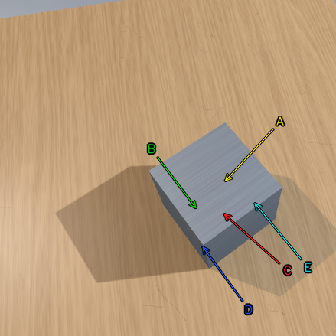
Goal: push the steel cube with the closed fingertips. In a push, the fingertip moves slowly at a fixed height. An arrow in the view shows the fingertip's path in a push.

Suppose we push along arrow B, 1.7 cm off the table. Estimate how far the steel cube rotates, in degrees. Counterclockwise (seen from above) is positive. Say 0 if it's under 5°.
22
